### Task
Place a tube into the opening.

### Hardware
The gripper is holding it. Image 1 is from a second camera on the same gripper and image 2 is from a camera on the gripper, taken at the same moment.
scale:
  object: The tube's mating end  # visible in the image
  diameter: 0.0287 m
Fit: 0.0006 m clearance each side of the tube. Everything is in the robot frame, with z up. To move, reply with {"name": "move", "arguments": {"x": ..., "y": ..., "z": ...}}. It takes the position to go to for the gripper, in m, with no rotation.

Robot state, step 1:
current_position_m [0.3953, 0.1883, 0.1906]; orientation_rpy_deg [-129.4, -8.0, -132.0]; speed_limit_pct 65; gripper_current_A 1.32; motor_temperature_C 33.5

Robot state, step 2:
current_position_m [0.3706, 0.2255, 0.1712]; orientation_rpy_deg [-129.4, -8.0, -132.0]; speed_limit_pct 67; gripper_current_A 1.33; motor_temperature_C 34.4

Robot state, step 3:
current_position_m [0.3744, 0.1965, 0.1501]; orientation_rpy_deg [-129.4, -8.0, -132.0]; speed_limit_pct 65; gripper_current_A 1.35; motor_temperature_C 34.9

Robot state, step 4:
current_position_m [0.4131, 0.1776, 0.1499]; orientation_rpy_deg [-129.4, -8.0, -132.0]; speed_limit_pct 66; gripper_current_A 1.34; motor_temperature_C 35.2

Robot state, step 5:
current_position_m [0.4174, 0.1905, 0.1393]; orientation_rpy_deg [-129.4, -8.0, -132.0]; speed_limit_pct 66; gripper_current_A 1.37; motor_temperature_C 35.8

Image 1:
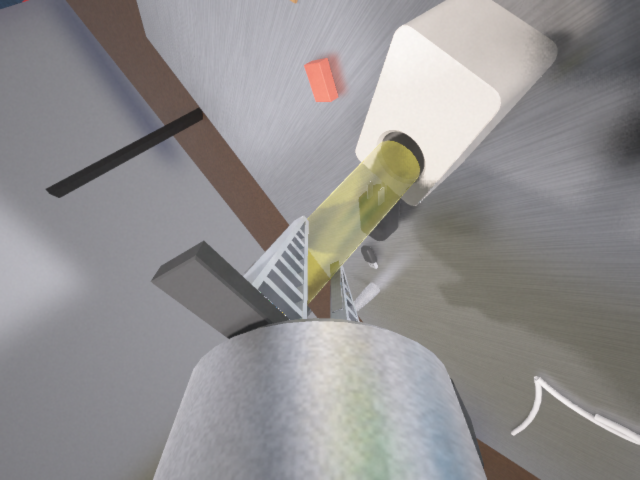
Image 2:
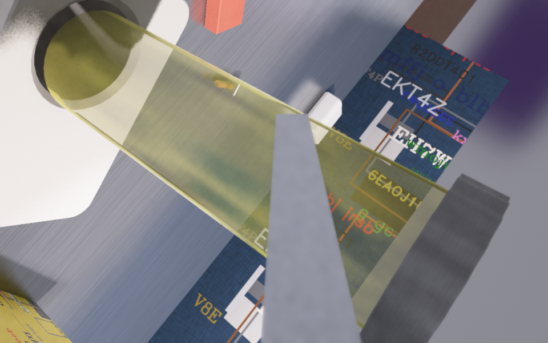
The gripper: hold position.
{"name": "move", "arguments": {"x": 0.4174, "y": 0.1905, "z": 0.1393}}
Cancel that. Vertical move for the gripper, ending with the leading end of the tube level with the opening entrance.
{"name": "move", "arguments": {"x": 0.4174, "y": 0.1905, "z": 0.1362}}
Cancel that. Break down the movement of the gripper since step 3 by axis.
[0.0430, -0.0060, -0.0108]
